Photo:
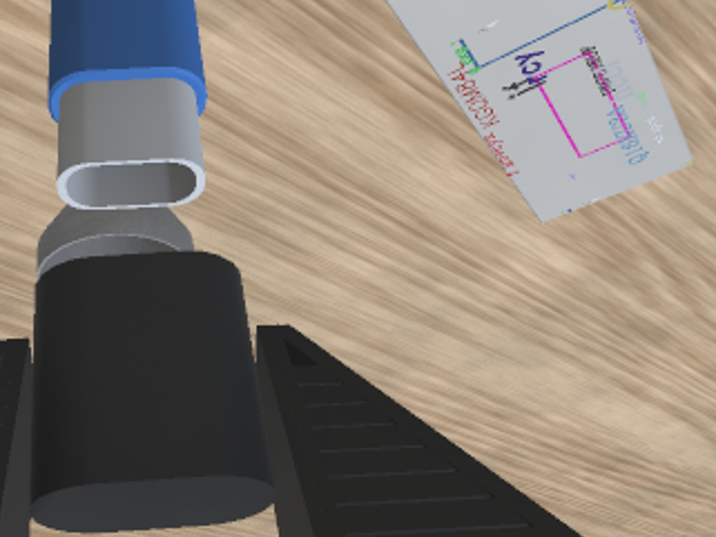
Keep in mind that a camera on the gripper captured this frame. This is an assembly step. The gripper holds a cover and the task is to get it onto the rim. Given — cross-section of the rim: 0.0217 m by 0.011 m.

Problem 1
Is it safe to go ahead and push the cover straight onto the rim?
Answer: Yes. It's lined up and straight, so slide it straight on.

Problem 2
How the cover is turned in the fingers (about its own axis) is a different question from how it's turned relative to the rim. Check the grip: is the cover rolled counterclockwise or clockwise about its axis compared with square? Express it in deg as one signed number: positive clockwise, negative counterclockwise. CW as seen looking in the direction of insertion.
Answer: 0
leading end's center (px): [138, 287]
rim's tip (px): [131, 185]
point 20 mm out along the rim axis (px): [137, 304]
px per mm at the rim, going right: 6.9

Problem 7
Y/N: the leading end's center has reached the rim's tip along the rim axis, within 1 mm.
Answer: no
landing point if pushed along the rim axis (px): [133, 185]
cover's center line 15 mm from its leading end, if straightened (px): [143, 393]
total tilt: 1°
